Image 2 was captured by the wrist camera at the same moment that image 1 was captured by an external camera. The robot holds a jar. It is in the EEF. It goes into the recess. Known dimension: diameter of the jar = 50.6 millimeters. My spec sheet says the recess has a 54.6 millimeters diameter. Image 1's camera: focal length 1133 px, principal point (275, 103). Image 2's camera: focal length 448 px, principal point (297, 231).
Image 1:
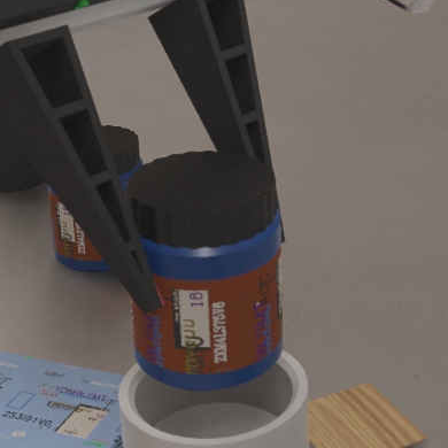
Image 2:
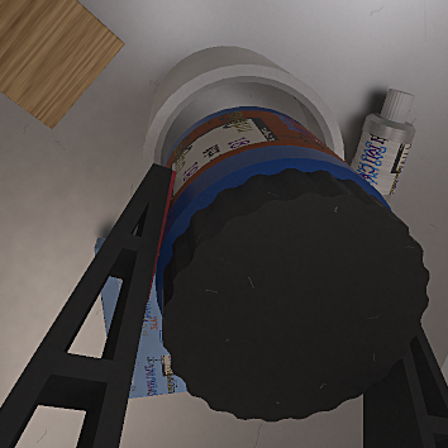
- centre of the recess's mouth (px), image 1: (213, 386)
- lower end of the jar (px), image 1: (209, 350)
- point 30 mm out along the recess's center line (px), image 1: (209, 309)
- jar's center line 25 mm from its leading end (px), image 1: (206, 286)
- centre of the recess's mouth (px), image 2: (248, 171)
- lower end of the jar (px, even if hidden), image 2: (247, 191)
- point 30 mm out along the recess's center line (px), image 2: (264, 209)
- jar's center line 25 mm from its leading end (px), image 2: (263, 226)
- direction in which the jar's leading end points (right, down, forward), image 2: [-0.26, -0.43, 0.86]
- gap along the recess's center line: 12 mm
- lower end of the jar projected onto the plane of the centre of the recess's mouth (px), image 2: (241, 176)
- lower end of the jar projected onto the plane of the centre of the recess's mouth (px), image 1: (211, 381)
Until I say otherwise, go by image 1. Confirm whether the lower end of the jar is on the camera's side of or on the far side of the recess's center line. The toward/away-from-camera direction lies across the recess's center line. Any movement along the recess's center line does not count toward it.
far side
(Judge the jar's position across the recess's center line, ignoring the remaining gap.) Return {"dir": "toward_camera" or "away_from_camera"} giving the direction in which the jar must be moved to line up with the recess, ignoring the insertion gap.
{"dir": "toward_camera"}
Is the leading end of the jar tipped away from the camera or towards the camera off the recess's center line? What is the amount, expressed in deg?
1° away
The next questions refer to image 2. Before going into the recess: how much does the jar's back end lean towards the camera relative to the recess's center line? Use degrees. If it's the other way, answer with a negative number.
1
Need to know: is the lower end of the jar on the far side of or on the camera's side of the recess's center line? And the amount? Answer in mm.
1 mm to the far side
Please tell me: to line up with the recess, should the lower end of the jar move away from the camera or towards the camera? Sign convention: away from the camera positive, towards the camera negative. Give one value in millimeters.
-1
